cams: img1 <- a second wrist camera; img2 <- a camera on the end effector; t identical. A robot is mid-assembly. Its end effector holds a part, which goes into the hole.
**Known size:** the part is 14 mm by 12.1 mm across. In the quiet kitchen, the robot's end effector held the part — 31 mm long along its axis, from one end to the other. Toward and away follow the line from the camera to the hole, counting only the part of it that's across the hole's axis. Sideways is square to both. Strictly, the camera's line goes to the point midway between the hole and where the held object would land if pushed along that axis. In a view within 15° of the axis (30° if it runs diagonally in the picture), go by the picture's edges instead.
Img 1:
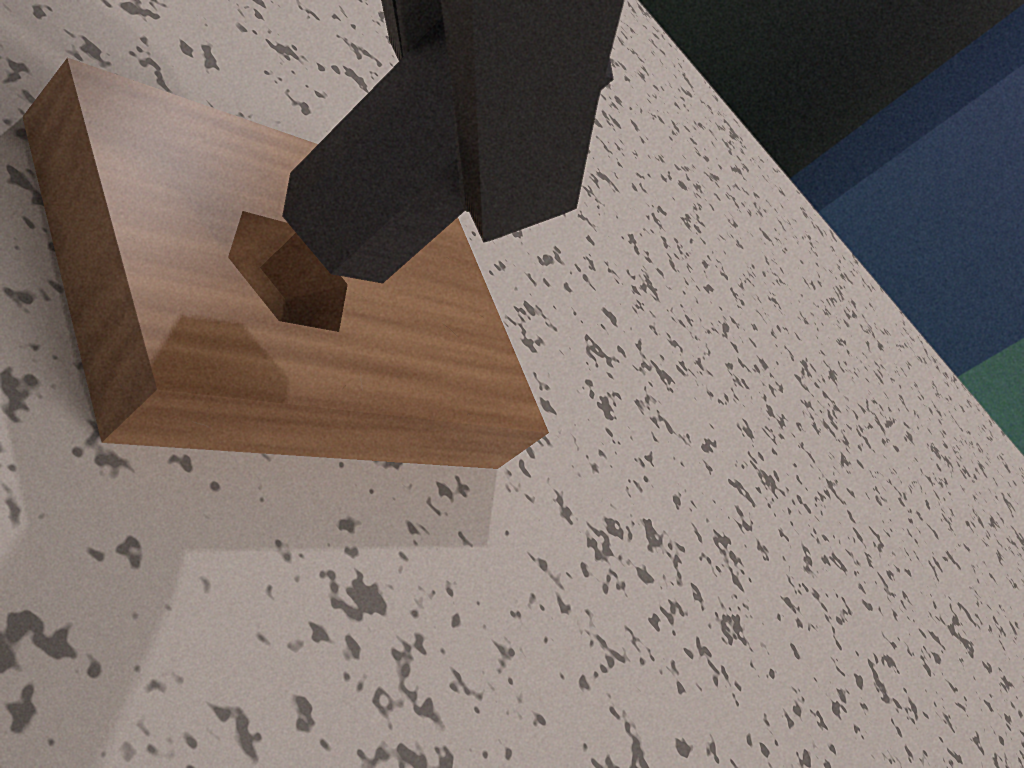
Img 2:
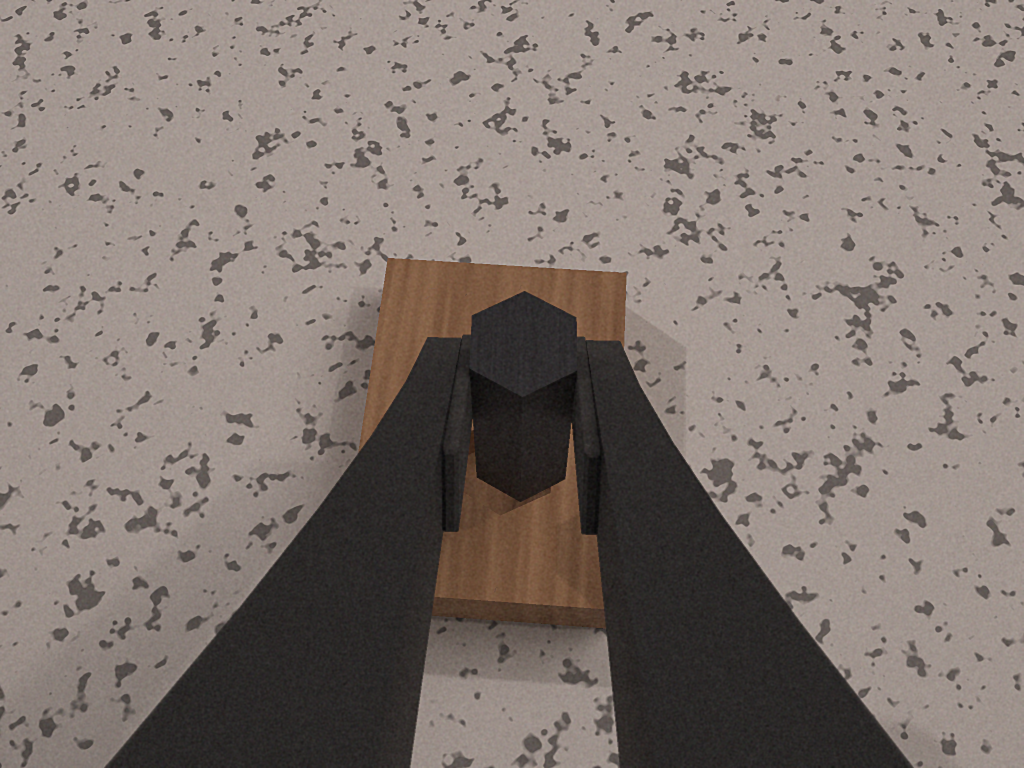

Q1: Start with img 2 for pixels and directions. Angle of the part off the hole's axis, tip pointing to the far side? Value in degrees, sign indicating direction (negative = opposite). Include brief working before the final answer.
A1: Tip at x=521, y=455
30 mm back along its center line: x=523, y=346
If it were straight, that would be at x=523, y=346
The difference has a component of 0.0 px to the far side
At about 7.54 px/mm, that's 0.0 / 7.54 = 0.0 mm
Its back end leans asin(0.0 / 30) = 0° that way
Answer: 0

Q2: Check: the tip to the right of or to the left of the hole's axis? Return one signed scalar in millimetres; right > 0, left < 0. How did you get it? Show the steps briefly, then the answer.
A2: Tip at x=521, y=455, hole at x=504, y=464
Gap along the axis ≈ 10.2 mm
Pushed straight in, it lands at x=520, y=484
Its miss has a component of 16.5 px right
Scale that way ≈ 6.81 px/mm
Offset = 16.5 / 6.81 = 2.4 mm
Answer: 2.4

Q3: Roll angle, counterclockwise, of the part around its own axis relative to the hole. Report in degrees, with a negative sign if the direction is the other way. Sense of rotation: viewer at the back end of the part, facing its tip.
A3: 3

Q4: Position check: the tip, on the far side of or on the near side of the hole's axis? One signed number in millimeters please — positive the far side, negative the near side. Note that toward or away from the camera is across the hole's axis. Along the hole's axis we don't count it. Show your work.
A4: Img 2: tip at x=521, y=455, hole at x=504, y=464
Img 1: tip at x=336, y=228, hole at x=290, y=271
Let g be the gap along the axis, d the offset away from img 2's camera, and s the offset to the right in img 2
s ≈ 2.4 mm
In img 2 it looks 1.2 mm out along the axis: 0.41 g + 0.91 d - 0.02 s = 1.2
In img 1 it looks 6.2 mm out along the axis: 0.82 g + 0.46 d - 0.34 s = 6.2
Solving: g = 10.4 mm, d = -3.3 mm
Answer: -3.3
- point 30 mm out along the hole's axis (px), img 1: x=484, y=87
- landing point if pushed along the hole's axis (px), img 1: x=275, y=287
